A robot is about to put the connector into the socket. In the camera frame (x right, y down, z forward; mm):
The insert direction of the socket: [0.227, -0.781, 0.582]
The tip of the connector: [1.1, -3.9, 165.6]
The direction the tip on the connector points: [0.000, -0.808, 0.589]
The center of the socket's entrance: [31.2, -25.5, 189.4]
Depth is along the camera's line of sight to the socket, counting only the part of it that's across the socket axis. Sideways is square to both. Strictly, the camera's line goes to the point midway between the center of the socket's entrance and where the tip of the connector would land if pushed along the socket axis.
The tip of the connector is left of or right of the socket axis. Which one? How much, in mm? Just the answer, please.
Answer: left, 22.6 mm
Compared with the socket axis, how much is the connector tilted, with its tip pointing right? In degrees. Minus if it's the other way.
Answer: -13.1
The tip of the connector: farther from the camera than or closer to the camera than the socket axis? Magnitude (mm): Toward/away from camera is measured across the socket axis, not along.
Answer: closer, 4.3 mm
